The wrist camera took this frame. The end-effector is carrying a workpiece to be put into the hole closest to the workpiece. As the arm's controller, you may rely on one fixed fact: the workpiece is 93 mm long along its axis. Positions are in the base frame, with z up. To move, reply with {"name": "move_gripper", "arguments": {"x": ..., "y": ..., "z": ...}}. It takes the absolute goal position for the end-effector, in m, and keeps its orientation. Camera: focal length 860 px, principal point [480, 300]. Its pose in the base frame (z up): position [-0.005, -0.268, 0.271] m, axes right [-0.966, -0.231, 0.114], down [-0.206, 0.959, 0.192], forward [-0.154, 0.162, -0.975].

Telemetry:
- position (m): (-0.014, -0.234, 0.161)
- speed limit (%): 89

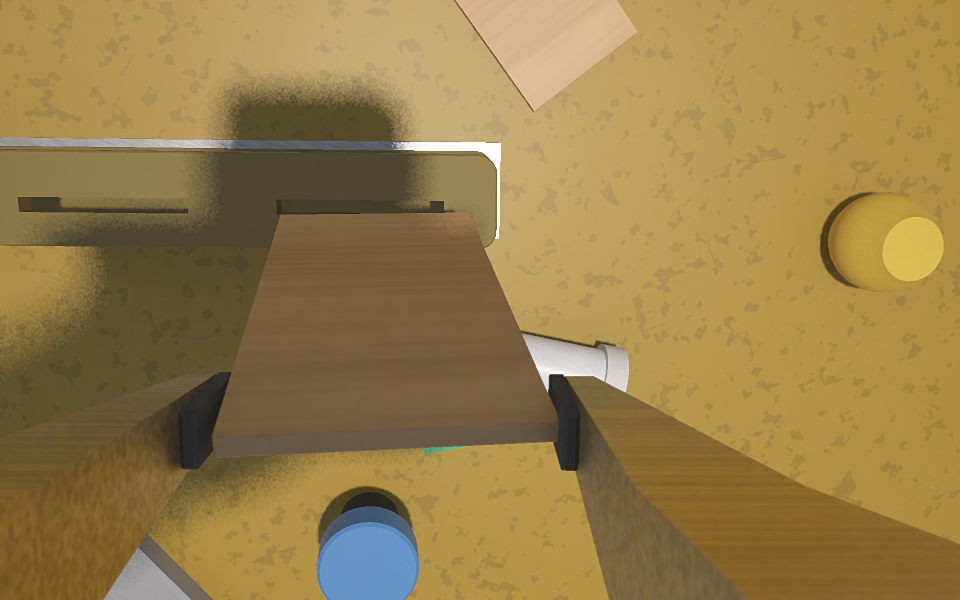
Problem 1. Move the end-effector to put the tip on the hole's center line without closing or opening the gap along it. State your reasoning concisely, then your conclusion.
Now at (-0.014, -0.234, 0.161)
Move by (0.006, 0.001, -0.001)
x: -0.014 + 0.006 = -0.008
y: -0.234 + 0.001 = -0.233
z: 0.161 - 0.001 = 0.160
Answer: {"name": "move_gripper", "arguments": {"x": -0.008, "y": -0.233, "z": 0.160}}
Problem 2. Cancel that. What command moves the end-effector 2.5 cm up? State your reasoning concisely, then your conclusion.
Now at (-0.014, -0.234, 0.161)
Move by (0.000, 0.000, 0.025)
x: -0.014 + 0.000 = -0.014
y: -0.234 + 0.000 = -0.234
z: 0.161 + 0.025 = 0.186
Answer: {"name": "move_gripper", "arguments": {"x": -0.014, "y": -0.234, "z": 0.186}}
